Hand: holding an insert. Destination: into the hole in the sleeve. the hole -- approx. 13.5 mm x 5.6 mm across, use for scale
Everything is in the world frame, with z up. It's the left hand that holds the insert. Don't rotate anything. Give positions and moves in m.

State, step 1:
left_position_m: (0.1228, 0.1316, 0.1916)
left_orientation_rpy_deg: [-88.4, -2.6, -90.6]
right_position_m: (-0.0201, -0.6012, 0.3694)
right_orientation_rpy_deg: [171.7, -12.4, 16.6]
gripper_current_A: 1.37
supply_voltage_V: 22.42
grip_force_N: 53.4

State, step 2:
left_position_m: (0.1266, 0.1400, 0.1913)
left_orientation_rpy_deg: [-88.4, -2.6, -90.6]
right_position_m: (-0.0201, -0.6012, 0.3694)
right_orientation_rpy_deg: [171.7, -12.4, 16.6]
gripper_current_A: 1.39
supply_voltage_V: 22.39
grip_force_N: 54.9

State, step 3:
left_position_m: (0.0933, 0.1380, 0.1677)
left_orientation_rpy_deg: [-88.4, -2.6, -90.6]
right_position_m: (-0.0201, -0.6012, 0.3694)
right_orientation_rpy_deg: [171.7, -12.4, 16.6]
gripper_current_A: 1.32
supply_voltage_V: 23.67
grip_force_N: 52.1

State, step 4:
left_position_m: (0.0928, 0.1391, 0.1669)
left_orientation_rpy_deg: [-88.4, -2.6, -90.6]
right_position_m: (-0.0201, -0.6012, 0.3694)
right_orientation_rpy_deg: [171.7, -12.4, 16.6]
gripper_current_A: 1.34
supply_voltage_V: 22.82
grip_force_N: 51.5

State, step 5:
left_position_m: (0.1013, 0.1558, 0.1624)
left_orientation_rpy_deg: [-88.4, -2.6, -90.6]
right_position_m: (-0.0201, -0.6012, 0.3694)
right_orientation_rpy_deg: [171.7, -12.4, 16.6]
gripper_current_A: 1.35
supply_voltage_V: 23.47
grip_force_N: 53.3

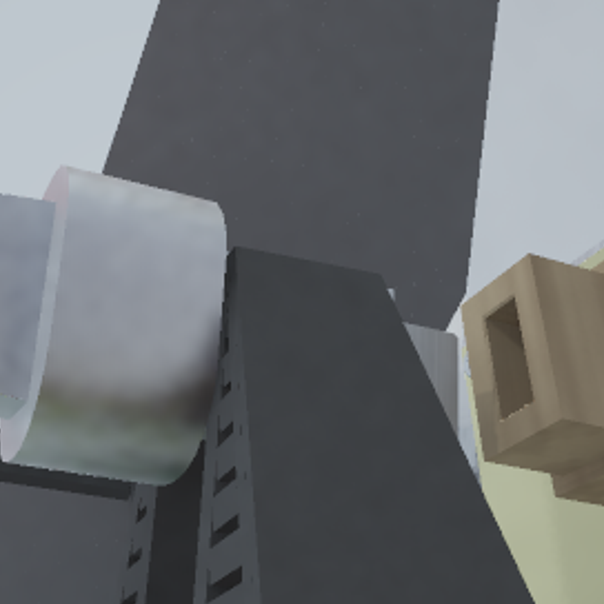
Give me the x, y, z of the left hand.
(0.1013, 0.1558, 0.1624)
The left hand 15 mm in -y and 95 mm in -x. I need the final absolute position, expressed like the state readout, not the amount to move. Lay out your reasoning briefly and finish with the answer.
Now at (0.1013, 0.1558, 0.1624)
Move by (-0.0950, -0.0150, 0.0000)
x: 0.1013 - 0.0950 = 0.0063
y: 0.1558 - 0.0150 = 0.1408
z: 0.1624 + 0.0000 = 0.1624
So: (0.0063, 0.1408, 0.1624)
